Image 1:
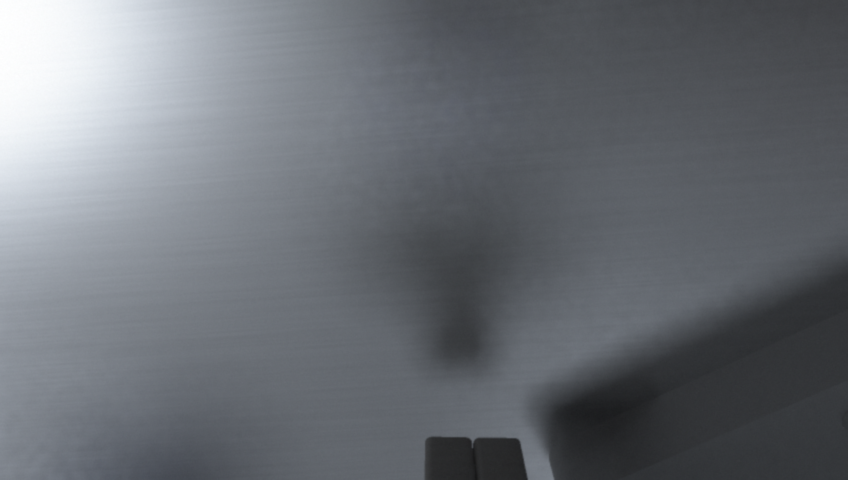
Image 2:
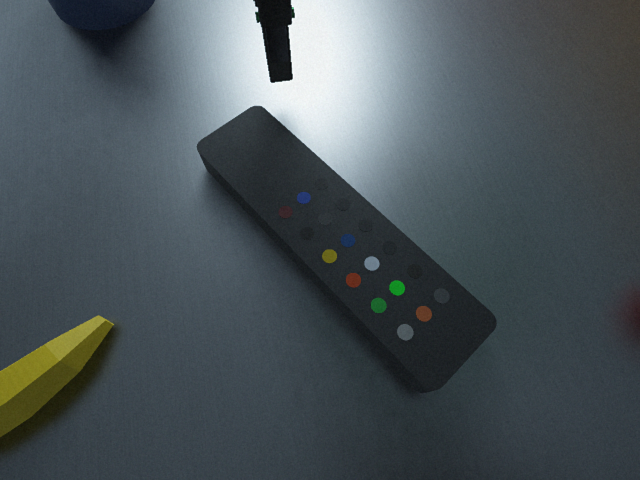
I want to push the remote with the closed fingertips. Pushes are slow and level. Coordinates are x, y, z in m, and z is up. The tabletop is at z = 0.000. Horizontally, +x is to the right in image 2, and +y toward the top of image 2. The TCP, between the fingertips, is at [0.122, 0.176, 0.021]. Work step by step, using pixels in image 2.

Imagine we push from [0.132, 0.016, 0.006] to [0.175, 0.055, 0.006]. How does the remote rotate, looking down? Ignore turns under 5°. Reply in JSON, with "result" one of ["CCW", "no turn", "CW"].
Center of mass: [330, 232]
Path: [289, 352] to [378, 271]
Looking along the push, its line passes 0.031 m right of the center of mass.
Pushing on the right turns it counterclockwise.
Answer: {"result": "CCW"}
